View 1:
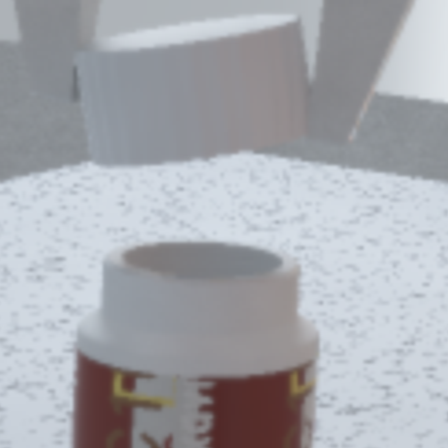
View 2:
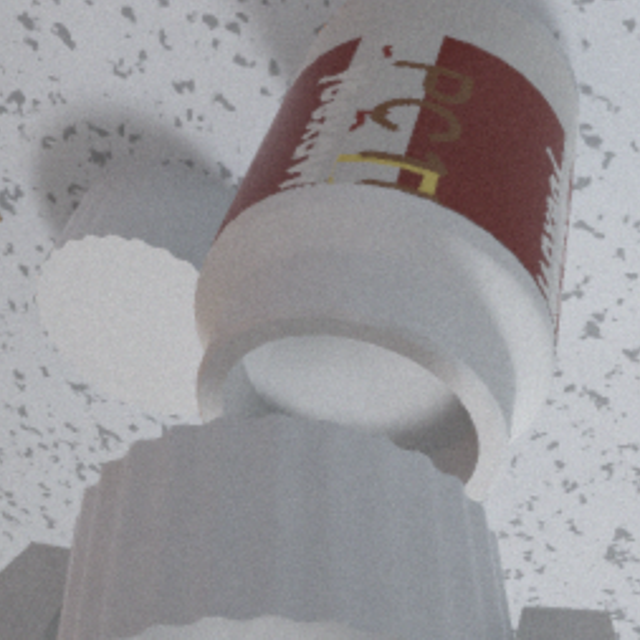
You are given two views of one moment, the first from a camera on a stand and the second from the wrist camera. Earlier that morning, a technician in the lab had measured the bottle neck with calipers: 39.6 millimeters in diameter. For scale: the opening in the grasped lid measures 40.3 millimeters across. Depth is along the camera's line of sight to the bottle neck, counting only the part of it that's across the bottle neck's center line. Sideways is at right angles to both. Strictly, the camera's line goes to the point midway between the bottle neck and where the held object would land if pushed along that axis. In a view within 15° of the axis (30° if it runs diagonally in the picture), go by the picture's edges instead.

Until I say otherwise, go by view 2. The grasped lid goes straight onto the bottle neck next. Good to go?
No. Swing the grasped lid's back end 11° to the left and 5° further from the camera, pivoting on its leading end. Move the grasped lid 3 mm to the right and 5 mm further from the camera. Then slide it straight on.
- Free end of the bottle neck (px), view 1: x=203, y=258
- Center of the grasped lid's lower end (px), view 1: x=205, y=144
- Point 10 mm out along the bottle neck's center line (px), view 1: x=205, y=210
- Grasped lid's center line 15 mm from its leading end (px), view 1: x=193, y=70
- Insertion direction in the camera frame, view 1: [-0.08, 0.99, 0.14]
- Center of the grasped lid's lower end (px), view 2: x=287, y=563
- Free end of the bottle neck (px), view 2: x=348, y=432
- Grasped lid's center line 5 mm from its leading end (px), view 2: x=287, y=602
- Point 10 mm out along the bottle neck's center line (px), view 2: x=332, y=495
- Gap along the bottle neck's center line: 25 mm
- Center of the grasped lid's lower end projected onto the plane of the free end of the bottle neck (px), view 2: x=331, y=396
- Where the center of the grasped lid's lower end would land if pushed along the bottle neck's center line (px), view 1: x=199, y=265
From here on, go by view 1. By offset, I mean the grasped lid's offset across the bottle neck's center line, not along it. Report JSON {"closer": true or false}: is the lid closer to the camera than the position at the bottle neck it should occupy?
{"closer": true}
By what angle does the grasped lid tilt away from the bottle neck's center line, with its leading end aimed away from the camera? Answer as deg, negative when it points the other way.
-2
